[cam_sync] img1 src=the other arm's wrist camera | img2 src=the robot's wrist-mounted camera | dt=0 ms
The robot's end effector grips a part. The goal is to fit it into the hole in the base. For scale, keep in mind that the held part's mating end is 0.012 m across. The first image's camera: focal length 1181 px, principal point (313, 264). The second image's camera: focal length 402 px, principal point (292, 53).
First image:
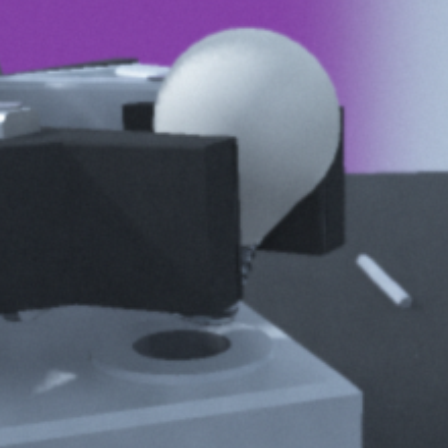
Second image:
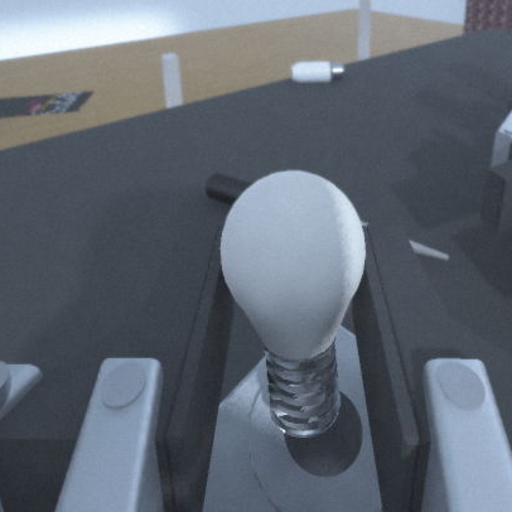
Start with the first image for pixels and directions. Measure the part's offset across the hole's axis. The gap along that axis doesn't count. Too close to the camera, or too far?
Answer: Too far.
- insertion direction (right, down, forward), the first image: [-0.01, 0.97, 0.24]

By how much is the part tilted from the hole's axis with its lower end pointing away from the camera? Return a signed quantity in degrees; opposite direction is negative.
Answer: +6
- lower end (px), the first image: (193, 307)
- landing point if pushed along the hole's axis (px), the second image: (305, 426)
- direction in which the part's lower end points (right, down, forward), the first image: [-0.29, 0.91, 0.30]
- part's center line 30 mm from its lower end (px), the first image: (255, 96)
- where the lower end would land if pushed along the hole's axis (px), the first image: (194, 338)
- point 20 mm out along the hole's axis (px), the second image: (322, 332)
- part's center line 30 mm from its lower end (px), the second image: (291, 223)

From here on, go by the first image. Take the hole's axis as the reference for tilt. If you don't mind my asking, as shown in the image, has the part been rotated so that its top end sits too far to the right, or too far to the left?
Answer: Its top end sits 16° too far to the right.

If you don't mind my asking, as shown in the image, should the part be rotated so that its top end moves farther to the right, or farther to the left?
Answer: Its top end should move 16° farther to the left.
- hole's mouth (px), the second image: (322, 426)
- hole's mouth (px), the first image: (182, 344)
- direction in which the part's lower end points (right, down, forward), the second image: [0.07, 1.00, -0.03]
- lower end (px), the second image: (304, 407)
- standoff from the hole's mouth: 4.4 mm
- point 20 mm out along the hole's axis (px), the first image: (179, 197)

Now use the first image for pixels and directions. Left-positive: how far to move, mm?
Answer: 1.7 mm

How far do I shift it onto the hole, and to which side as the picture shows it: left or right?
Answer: 1.7 mm to the left
